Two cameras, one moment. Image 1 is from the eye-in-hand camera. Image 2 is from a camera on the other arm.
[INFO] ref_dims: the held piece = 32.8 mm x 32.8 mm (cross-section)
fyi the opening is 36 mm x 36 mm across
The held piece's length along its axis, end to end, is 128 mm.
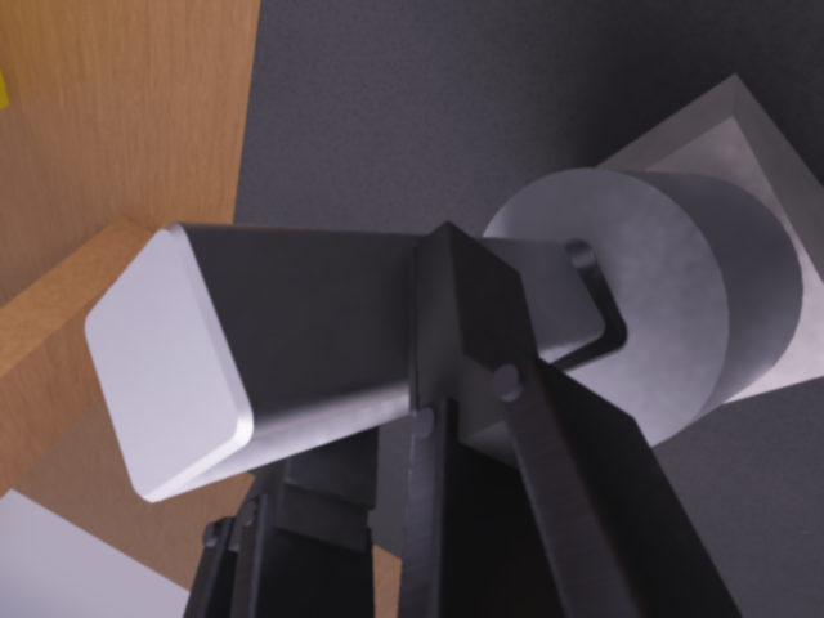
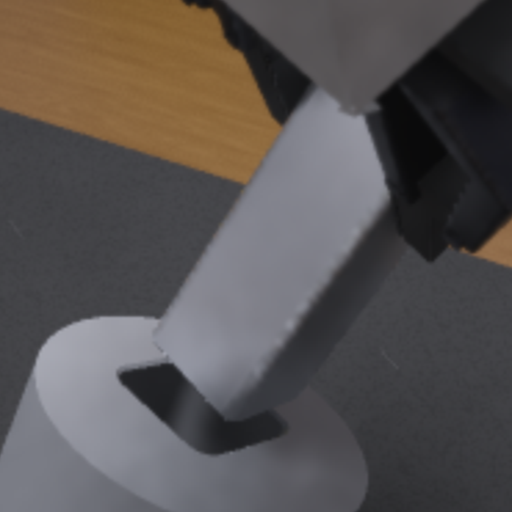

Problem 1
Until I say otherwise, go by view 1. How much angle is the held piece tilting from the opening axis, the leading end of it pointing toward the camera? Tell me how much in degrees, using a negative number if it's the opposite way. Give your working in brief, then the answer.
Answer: If it were straight, the held piece would be seen about 35° from end-on
It's seen about 26° from end-on
Its rear end leans 35 - 26 = 9° toward the camera, so its leading end points away from the camera
Final answer: -9
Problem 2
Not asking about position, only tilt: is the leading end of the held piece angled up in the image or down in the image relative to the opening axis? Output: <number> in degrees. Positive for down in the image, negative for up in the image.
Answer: +2
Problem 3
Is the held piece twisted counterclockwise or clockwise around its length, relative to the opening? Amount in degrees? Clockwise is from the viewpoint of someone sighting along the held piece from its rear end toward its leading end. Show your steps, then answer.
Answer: Across its leading end, its midline runs from (518, 265) to (562, 352)
Matched to the opening, that would run from (521, 264) to (559, 353)
So it's rolled about 4° counterclockwise
Final answer: counterclockwise, 4°
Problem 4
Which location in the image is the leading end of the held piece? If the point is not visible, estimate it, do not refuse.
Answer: (540, 308)
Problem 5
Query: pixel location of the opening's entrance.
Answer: (560, 310)
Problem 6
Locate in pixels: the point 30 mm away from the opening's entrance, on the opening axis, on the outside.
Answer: (503, 324)
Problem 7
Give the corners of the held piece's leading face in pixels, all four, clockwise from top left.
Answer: (482, 288), (557, 240), (606, 329), (523, 372)
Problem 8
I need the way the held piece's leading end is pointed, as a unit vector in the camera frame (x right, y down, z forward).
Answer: [0.60, -0.07, 0.79]
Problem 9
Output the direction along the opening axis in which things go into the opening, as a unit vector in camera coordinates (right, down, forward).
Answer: [0.72, -0.13, 0.68]
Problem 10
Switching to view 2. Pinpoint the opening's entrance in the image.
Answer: (204, 400)
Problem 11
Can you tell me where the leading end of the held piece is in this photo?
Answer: (224, 368)
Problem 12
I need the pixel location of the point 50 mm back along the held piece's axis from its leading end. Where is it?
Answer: (326, 221)
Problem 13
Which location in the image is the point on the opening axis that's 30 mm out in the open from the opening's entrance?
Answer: (248, 304)
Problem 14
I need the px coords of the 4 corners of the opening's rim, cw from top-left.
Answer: (110, 370), (204, 353), (293, 429), (204, 457)
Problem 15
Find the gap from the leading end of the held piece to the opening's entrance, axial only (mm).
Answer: 10.2 mm
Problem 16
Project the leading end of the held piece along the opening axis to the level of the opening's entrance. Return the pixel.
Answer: (210, 399)
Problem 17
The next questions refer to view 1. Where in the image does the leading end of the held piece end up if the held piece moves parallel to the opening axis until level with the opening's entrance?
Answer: (558, 303)
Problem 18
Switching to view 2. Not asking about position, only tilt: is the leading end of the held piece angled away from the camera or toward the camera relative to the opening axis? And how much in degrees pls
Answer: away, 6°
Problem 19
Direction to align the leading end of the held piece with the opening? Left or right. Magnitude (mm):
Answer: left, 1.3 mm
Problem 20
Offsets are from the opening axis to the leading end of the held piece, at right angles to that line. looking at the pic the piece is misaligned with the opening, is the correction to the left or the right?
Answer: to the left
